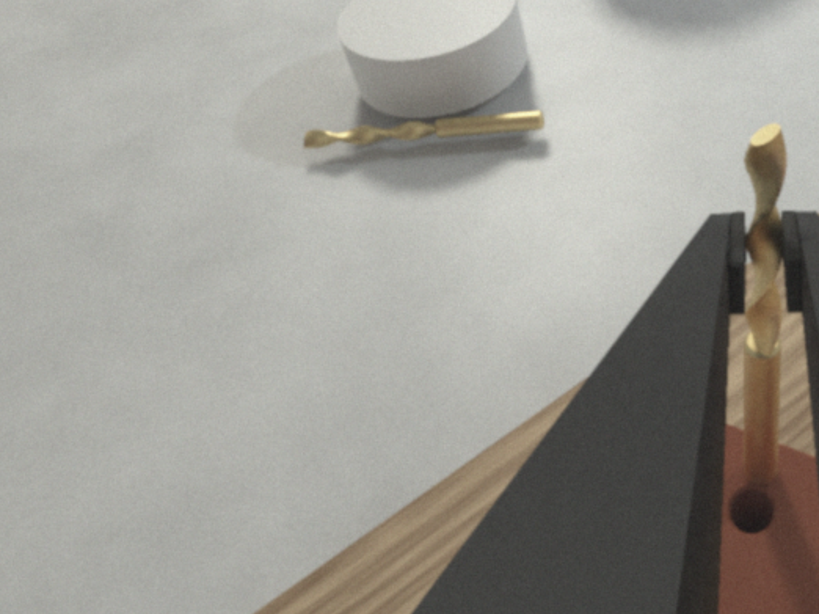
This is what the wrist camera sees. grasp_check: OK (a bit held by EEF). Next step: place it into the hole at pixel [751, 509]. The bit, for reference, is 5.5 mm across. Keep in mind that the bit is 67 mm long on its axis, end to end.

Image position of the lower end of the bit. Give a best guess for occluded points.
(760, 470)

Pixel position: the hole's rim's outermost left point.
(729, 511)

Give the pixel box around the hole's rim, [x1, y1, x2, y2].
[729, 487, 773, 532]

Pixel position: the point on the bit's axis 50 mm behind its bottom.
(764, 238)

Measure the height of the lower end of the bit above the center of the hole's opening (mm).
0.4 mm

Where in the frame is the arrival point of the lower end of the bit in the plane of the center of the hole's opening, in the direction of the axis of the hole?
(760, 472)

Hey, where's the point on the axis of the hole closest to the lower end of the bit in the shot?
(751, 508)

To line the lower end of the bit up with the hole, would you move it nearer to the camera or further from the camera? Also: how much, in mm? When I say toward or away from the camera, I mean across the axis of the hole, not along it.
nearer, 5.9 mm

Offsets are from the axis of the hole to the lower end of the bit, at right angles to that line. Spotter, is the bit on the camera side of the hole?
No

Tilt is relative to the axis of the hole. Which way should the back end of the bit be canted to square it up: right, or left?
It should be canted left.

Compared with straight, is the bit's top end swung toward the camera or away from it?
The top end is swung away from the camera.

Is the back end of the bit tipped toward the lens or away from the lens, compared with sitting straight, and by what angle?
Away from the lens, 6°
